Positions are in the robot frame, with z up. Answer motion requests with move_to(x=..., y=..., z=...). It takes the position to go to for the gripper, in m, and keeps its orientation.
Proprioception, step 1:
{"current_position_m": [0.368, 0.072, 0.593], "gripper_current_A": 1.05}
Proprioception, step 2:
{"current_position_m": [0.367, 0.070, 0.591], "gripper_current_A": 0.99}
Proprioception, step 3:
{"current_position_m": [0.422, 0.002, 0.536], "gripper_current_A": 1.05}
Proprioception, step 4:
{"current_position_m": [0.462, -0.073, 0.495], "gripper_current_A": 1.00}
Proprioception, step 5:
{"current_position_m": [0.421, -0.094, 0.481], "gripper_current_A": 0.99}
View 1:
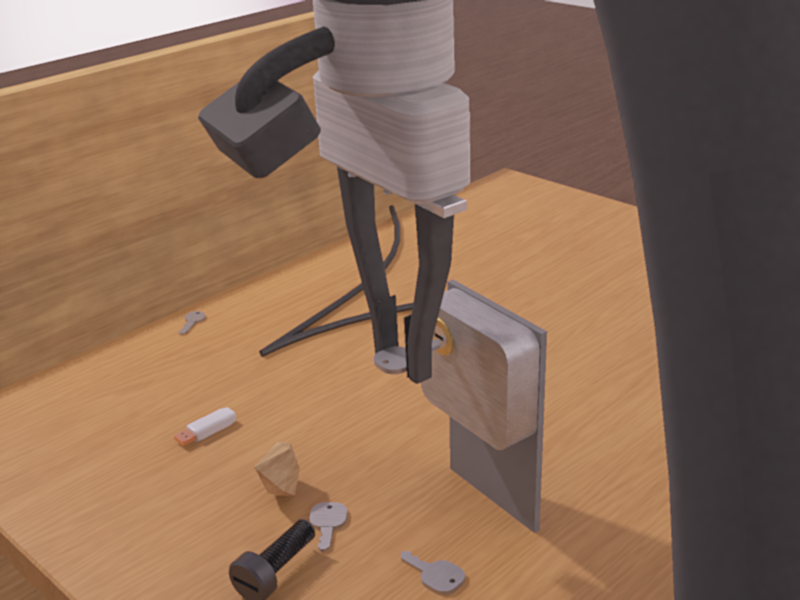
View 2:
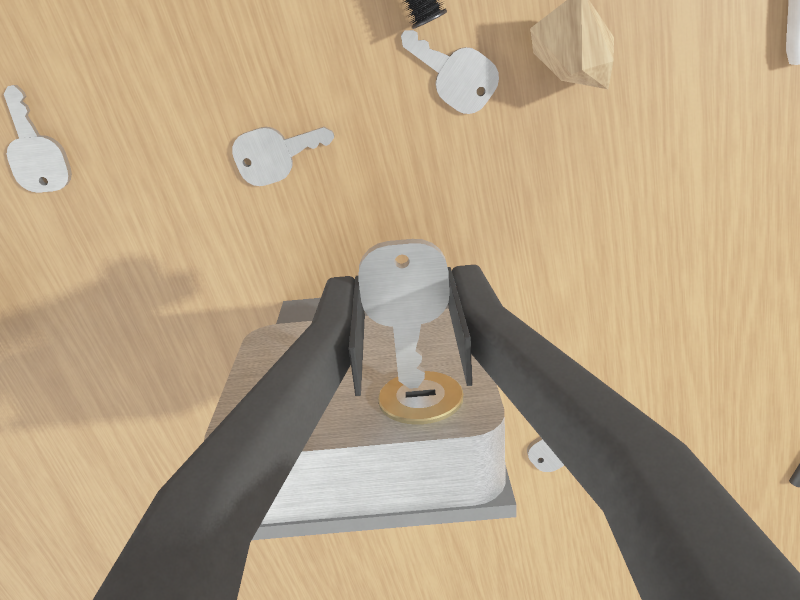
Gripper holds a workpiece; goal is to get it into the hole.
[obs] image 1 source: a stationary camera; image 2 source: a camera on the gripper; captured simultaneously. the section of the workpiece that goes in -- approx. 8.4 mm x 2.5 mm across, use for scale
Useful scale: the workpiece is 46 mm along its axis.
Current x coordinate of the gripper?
0.421
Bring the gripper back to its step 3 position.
move_to(x=0.422, y=0.002, z=0.536)
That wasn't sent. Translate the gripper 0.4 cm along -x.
move_to(x=0.417, y=-0.094, z=0.481)
